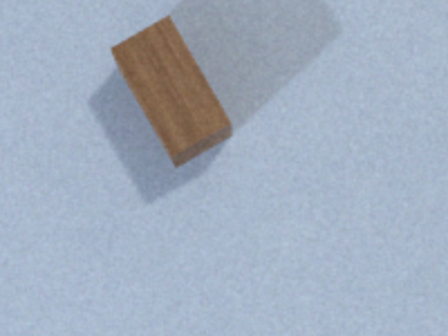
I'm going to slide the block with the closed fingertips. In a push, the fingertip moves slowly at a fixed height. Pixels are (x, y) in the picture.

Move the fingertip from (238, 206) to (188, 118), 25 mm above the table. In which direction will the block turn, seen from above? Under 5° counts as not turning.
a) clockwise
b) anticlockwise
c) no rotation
c
